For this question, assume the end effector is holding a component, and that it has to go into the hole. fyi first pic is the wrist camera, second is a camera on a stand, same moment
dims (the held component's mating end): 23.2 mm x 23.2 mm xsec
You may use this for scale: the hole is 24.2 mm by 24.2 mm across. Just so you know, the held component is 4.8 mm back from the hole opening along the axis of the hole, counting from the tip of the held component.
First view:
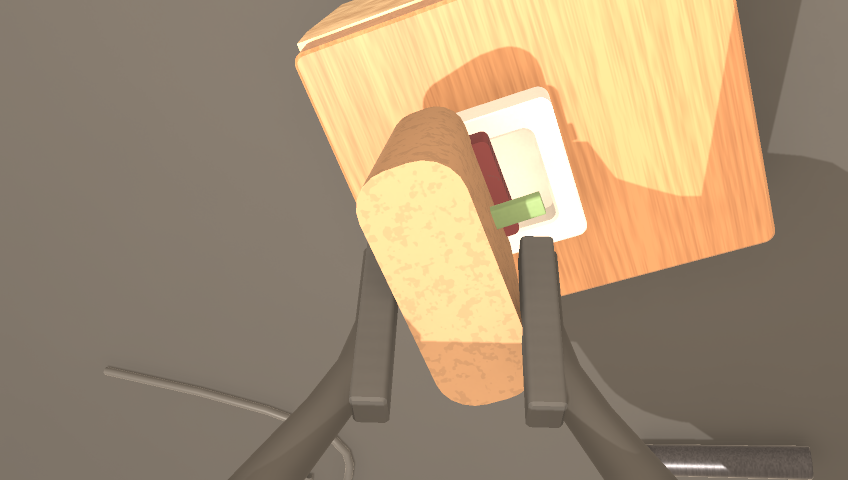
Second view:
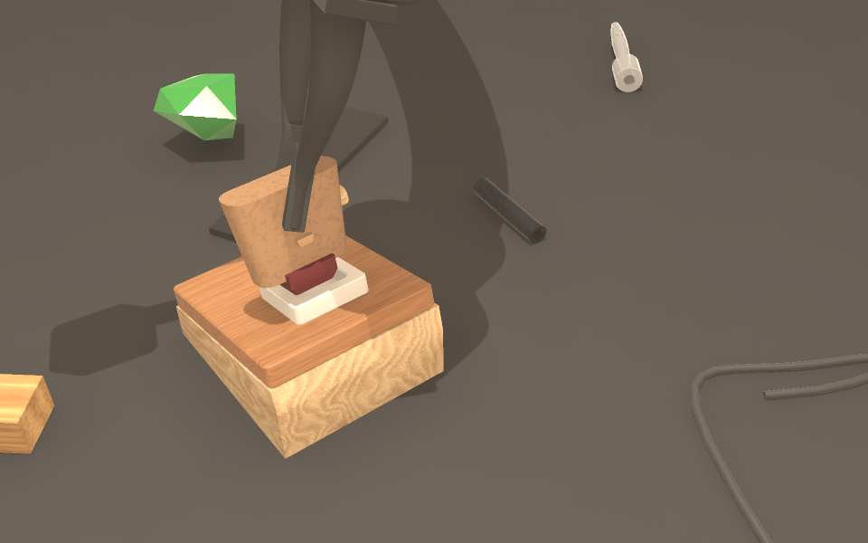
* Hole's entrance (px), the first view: [494, 189]
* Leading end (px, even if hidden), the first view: [454, 184]
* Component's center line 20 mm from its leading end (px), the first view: [453, 224]
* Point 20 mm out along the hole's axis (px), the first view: [496, 229]
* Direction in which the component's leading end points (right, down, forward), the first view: [0.05, -0.47, 0.88]
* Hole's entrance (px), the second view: [310, 277]
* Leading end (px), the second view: [304, 279]
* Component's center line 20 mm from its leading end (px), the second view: [293, 238]
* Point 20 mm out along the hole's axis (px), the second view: [300, 237]
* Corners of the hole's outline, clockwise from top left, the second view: [274, 279], [320, 257], [348, 275], [300, 297]
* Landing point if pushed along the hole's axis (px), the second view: [306, 289]
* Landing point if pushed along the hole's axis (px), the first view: [454, 176]

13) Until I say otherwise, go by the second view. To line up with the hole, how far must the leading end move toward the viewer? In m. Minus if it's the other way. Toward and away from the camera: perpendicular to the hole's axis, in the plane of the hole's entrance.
-0.0096

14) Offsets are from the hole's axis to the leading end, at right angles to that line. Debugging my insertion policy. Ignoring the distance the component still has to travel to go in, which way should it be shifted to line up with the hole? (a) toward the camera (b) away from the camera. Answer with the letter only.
b

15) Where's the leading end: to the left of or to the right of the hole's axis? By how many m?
0.0029 m left

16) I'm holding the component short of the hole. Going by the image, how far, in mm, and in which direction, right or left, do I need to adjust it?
2.9 mm, right

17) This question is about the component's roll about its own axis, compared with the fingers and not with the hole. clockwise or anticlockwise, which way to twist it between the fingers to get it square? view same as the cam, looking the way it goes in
clockwise

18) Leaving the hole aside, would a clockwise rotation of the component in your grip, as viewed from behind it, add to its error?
No
